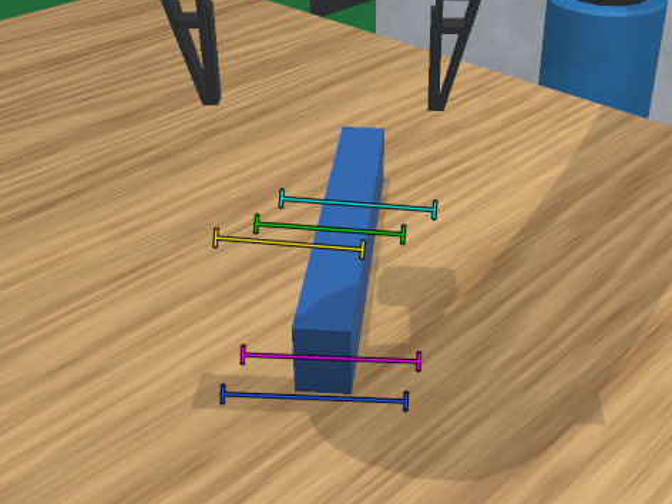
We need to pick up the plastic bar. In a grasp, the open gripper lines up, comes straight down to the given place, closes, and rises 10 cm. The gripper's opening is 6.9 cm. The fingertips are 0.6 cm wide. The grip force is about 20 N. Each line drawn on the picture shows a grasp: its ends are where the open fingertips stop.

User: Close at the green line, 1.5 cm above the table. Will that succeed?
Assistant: Yes
